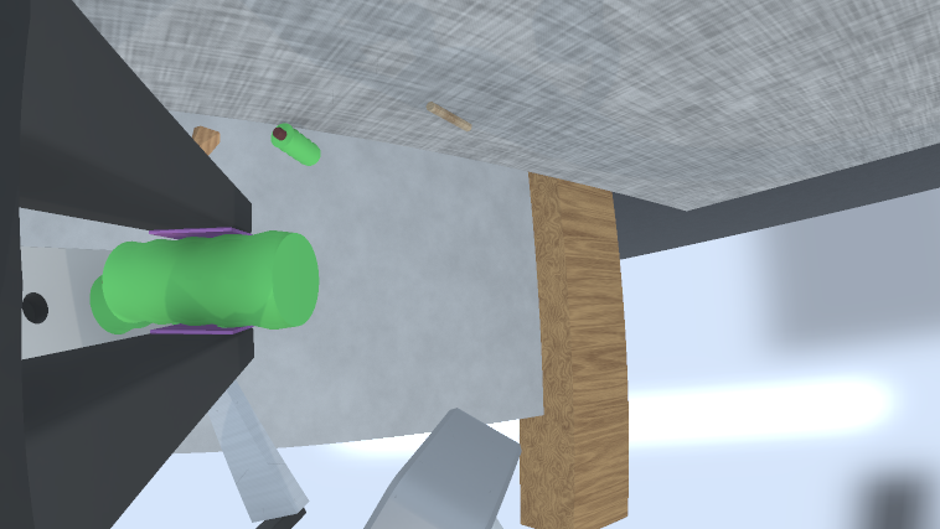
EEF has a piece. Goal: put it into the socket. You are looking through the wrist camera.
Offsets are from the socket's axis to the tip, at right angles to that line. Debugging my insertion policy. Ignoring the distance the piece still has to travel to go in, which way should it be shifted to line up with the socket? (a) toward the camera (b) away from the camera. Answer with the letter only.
a
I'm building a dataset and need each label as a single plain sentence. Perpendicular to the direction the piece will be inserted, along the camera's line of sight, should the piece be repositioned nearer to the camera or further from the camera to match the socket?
It should be repositioned nearer to the camera.
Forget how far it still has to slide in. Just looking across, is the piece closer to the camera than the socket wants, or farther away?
farther away
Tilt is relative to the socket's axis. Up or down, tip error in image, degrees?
Up 13.4°
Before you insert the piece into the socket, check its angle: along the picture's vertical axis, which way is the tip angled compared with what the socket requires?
Up
